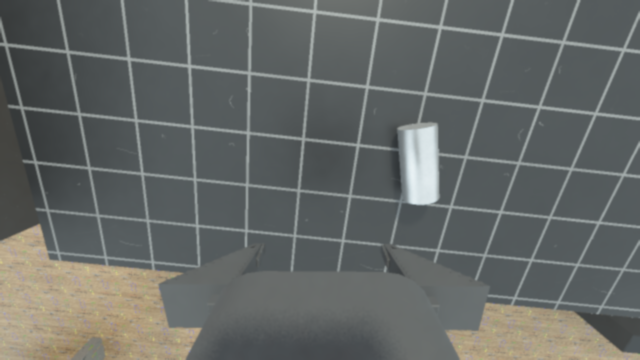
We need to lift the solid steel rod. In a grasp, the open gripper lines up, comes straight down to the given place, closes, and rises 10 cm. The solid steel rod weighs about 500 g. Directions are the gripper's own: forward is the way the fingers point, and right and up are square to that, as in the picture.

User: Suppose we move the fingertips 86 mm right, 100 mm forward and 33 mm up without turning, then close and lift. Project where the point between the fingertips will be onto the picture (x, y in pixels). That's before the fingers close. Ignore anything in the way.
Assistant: [409, 161]

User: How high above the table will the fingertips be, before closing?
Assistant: 8 mm

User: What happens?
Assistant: It's held firmly, and lifts cleanly.
